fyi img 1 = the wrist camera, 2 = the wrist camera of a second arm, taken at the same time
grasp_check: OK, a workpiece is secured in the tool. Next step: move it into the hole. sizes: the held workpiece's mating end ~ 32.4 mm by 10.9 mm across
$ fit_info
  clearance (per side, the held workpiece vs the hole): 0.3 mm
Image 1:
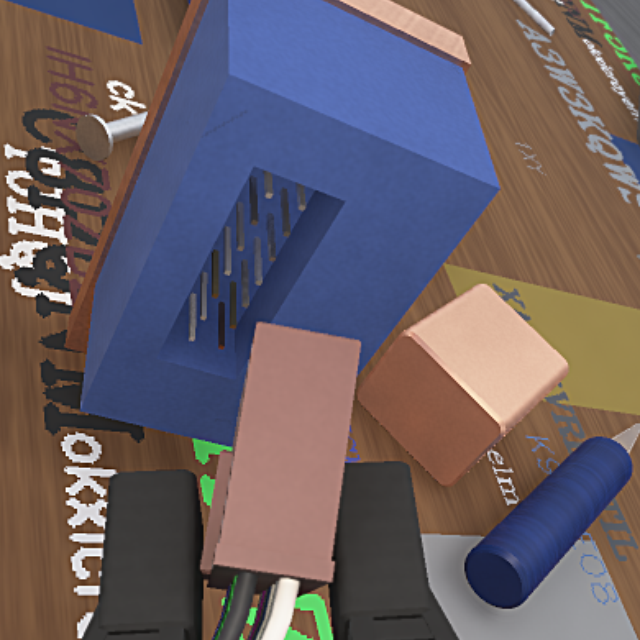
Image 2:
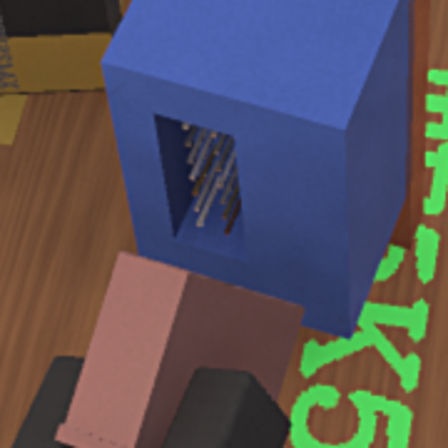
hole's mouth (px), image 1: (243, 286)
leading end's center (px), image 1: (292, 376)
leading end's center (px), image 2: (216, 279)
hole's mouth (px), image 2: (202, 191)
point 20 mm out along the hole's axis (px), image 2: (147, 313)
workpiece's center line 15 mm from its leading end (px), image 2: (183, 388)
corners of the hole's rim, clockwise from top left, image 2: (153, 113), (234, 136), (247, 262), (174, 240)
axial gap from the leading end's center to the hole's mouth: 11.7 mm
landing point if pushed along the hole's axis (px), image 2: (247, 208)
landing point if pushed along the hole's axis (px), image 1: (287, 307)

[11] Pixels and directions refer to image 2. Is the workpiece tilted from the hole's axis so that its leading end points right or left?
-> left

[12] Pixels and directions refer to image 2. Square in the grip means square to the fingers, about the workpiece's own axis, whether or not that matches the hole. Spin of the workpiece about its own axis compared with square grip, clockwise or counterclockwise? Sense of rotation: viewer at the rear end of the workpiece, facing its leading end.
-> clockwise

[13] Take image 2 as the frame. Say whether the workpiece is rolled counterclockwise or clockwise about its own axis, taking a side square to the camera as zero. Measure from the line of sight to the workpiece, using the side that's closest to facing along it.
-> counterclockwise

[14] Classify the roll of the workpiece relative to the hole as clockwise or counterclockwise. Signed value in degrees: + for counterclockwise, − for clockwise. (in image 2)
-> 18

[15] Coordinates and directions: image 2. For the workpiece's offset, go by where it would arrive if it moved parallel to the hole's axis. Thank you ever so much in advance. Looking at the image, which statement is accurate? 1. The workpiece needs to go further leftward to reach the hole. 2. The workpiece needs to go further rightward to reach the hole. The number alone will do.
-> 1

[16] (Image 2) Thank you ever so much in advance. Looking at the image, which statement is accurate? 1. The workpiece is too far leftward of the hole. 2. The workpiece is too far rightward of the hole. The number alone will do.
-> 2

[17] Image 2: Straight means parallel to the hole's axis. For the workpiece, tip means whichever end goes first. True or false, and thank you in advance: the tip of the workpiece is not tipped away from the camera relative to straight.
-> True

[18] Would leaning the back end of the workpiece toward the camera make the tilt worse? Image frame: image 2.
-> No
